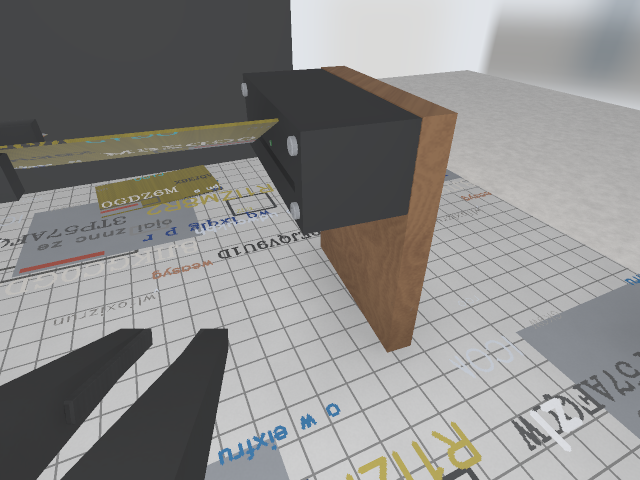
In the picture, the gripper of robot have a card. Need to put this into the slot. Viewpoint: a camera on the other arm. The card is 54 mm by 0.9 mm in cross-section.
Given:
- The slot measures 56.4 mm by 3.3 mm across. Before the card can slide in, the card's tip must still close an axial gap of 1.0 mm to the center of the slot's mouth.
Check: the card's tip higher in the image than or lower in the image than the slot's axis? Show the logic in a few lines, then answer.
Leading end at (263, 132), slot at (272, 155)
Gap along the axis ≈ 1.0 mm
Pushed straight in, it lands at (266, 132)
Its miss has a component of 23.3 px up in the image
Scale that way ≈ 2.87 px/mm
Offset = 23.3 / 2.87 = 8.1 mm
Answer: higher
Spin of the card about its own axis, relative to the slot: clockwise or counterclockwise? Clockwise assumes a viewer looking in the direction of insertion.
counterclockwise
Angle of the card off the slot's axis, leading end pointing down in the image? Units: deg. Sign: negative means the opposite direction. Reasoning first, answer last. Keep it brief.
Leading end at (263, 132)
50 mm back along its center line: (112, 149)
If it were straight, that would be at (112, 149)
The difference has a component of 0.0 px down in the image
At about 3.24 px/mm, that's 0.0 / 3.24 = 0.0 mm
Its rear end leans asin(0.0 / 50) = 0° that way
Answer: 0
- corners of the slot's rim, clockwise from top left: (255, 127), (294, 182), (295, 192), (256, 135)
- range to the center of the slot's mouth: 13.8 cm
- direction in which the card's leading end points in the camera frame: [0.94, -0.19, 0.28]
